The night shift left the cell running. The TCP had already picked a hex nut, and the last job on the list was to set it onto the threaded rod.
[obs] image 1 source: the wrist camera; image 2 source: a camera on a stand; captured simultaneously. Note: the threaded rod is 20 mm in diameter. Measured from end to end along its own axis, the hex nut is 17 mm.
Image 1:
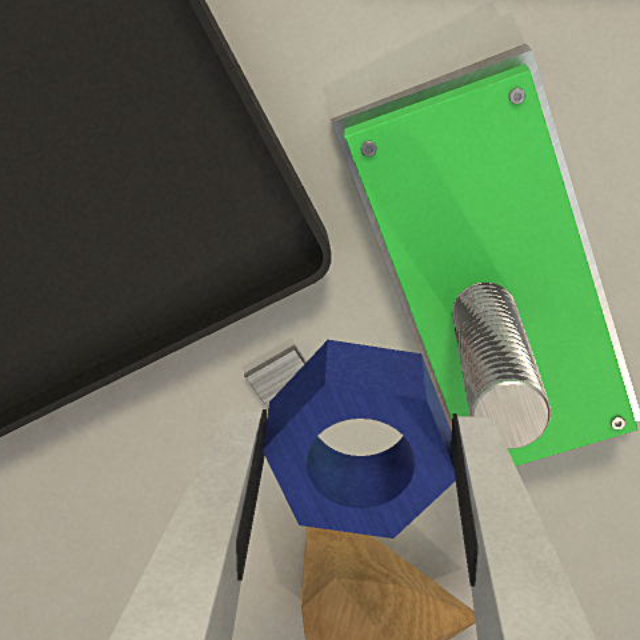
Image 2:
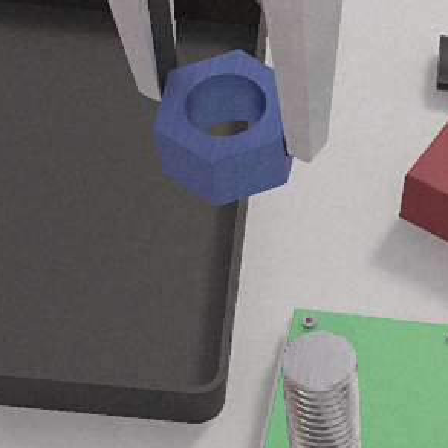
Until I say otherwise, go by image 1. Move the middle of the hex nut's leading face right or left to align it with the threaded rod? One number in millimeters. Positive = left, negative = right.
-32.8
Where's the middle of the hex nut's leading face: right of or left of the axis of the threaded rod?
Left
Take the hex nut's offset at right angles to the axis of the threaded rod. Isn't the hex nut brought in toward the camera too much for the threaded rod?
Yes
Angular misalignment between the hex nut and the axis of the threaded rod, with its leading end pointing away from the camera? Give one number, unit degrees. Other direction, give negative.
-3
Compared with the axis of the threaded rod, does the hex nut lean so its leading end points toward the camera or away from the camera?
Toward
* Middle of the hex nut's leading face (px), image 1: [360, 414]
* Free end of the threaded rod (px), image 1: [510, 416]
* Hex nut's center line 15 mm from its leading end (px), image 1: [360, 458]
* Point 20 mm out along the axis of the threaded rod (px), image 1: [522, 461]
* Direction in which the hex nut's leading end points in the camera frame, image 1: [0.01, -0.43, 0.90]
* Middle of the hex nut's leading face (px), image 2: [231, 150]
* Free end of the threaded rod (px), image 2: [318, 359]
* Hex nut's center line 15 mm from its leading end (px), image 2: [225, 110]
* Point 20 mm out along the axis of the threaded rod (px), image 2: [315, 310]
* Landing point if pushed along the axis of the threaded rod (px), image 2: [242, 248]
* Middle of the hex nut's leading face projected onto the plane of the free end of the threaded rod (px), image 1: [362, 332]
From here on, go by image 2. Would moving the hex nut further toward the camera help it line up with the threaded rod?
Yes
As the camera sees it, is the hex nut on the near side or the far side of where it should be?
the far side
